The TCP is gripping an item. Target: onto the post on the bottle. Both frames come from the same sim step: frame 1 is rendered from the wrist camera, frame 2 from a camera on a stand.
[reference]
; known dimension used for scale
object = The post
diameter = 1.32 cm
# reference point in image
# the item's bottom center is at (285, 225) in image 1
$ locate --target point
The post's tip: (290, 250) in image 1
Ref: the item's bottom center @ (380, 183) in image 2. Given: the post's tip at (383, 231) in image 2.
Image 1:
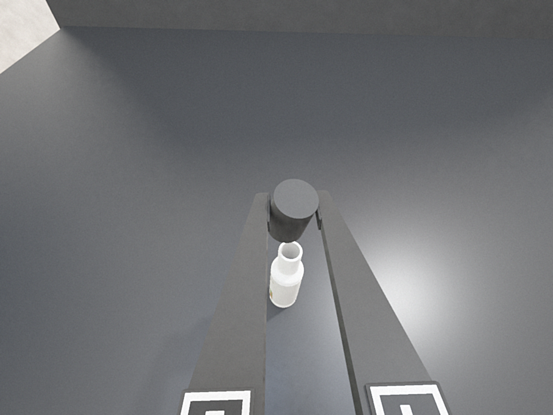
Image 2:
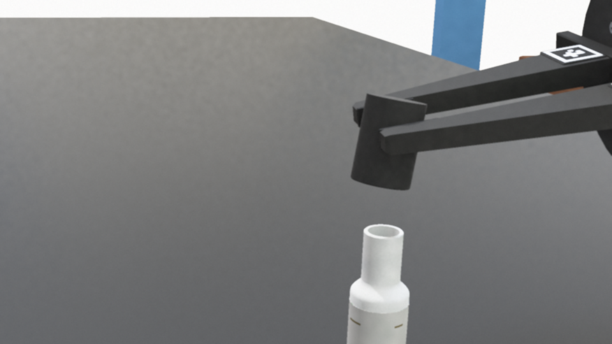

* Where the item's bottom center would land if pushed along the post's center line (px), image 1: (282, 244)
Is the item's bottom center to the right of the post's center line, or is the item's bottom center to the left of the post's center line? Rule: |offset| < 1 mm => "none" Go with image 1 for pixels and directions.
Left
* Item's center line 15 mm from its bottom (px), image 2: (389, 137)
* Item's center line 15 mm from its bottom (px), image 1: (290, 211)
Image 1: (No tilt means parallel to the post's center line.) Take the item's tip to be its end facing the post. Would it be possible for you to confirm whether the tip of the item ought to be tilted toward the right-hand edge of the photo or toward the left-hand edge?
It ought to be tilted toward the right-hand edge.
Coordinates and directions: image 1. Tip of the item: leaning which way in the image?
Left
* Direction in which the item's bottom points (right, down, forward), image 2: [-0.18, 0.97, 0.15]
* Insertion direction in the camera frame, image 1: [-0.05, 0.65, 0.76]
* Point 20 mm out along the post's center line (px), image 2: (387, 173)
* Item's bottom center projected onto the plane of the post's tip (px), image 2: (376, 236)
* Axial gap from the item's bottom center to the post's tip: 18.2 mm
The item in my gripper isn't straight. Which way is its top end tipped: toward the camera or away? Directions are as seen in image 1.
Toward the camera.
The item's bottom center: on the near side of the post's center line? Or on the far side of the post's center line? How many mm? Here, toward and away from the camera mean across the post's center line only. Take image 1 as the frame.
3.3 mm to the far side
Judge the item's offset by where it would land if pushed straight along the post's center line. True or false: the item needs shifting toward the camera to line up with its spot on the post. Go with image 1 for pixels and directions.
True
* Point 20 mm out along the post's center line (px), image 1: (294, 230)
